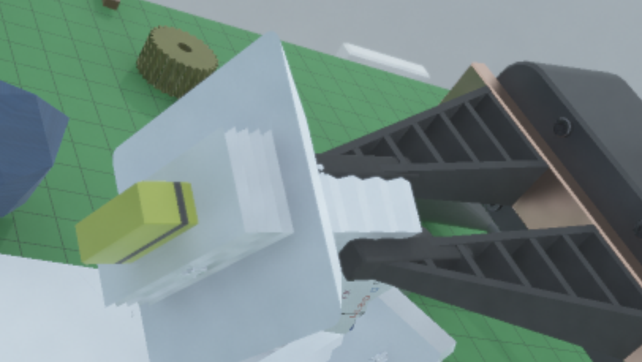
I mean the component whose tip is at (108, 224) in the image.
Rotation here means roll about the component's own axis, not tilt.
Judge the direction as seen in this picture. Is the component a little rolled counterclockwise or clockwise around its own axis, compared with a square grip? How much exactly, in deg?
clockwise, 22°
